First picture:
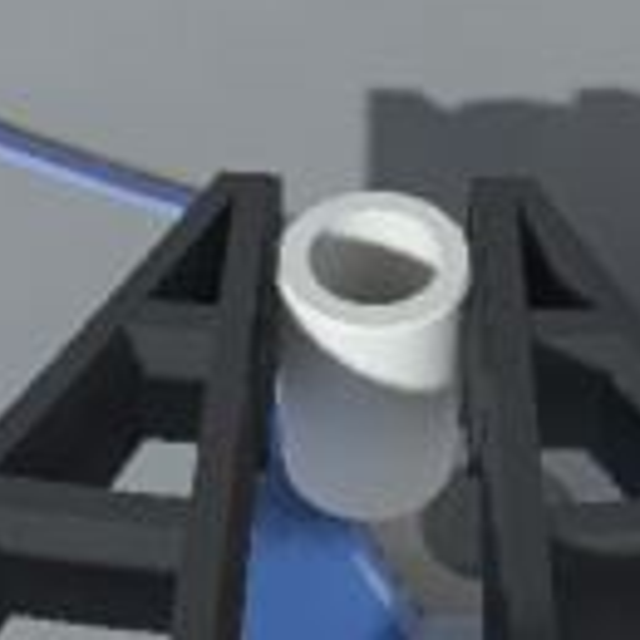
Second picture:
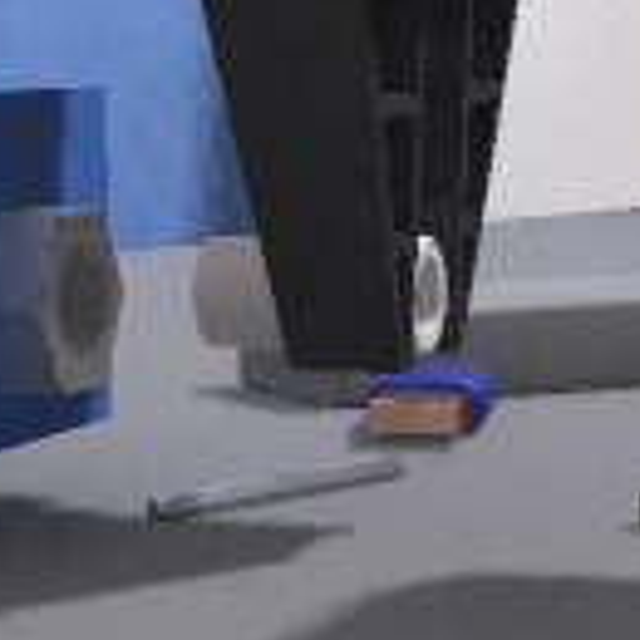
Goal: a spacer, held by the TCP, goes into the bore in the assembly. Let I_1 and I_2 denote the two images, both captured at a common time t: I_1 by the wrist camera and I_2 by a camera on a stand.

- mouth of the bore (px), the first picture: (499, 519)
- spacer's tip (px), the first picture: (368, 452)
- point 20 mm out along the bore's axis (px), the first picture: (520, 396)
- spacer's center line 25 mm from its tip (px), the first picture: (373, 262)
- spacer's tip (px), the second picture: (214, 291)
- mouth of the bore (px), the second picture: (83, 300)
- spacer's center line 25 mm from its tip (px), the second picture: (423, 295)
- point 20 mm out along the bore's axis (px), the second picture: (246, 303)
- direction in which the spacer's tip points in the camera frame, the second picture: [-0.85, -0.02, 0.53]
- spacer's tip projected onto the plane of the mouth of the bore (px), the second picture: (122, 289)
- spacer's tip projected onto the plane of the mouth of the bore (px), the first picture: (366, 519)

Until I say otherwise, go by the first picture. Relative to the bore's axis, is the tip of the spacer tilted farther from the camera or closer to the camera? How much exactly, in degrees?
0°

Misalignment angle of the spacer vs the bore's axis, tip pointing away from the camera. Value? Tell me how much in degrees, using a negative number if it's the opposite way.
0

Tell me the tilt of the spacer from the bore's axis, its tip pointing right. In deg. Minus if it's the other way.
0

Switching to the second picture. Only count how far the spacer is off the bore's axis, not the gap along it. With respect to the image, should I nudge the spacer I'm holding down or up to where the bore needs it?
down

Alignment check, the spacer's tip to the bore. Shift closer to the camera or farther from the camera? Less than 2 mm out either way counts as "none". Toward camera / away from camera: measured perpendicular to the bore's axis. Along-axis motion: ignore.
closer

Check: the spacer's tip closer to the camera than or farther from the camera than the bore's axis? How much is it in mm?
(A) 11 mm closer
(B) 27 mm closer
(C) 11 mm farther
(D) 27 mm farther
C
